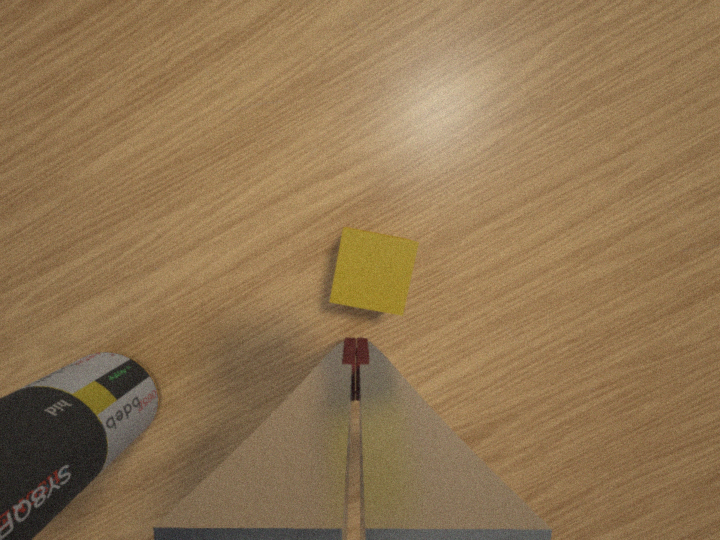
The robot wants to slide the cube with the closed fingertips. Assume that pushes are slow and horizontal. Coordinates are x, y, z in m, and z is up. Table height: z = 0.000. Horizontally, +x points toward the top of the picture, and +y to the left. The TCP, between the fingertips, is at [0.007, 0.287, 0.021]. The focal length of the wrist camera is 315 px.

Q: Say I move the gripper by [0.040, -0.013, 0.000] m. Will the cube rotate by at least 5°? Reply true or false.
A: true

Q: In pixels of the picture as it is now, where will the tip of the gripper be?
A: [382, 273]

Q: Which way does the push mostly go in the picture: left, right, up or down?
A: up

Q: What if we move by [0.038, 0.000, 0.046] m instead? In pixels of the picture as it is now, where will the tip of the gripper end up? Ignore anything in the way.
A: [355, 302]

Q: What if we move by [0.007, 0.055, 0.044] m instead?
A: [202, 383]
